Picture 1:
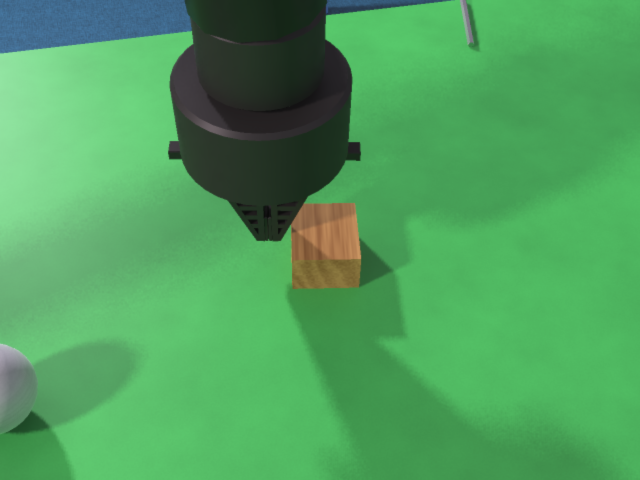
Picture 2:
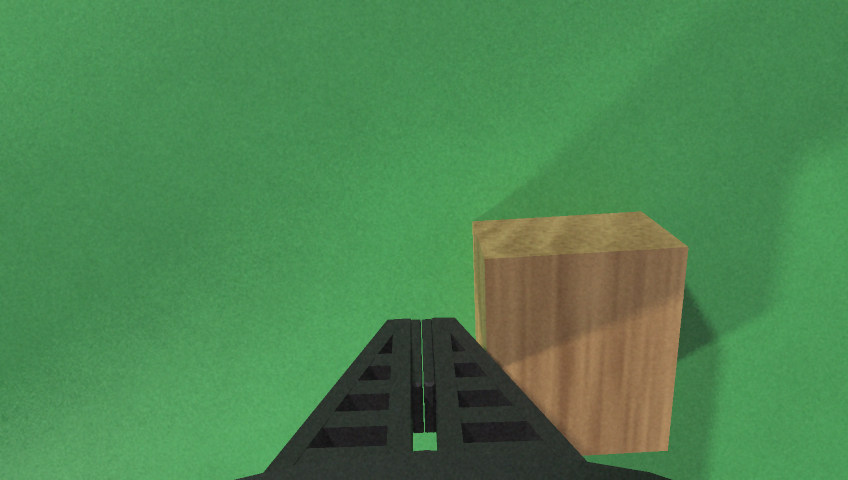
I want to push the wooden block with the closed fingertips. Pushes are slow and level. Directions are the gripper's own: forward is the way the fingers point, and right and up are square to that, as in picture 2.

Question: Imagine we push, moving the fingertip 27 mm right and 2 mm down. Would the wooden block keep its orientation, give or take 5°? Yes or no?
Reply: Yes
